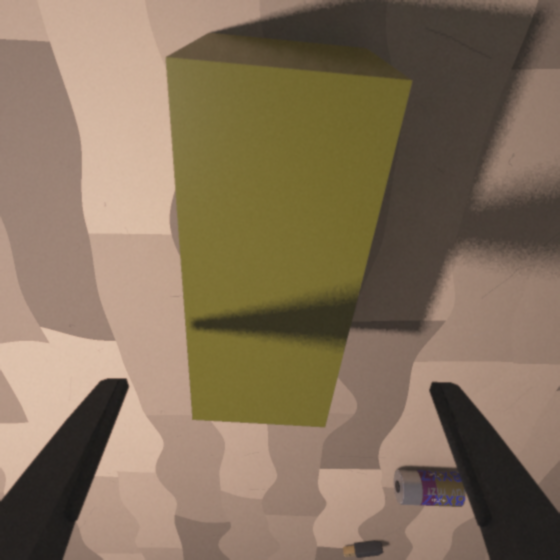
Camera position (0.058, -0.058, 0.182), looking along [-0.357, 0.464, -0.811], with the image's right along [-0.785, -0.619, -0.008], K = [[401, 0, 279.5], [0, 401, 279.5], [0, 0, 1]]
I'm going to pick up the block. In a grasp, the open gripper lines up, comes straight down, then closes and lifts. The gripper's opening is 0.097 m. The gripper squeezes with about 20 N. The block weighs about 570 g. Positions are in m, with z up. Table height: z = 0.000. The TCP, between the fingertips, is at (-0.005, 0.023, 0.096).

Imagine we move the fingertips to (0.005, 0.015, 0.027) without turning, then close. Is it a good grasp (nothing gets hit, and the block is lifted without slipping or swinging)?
Yes.
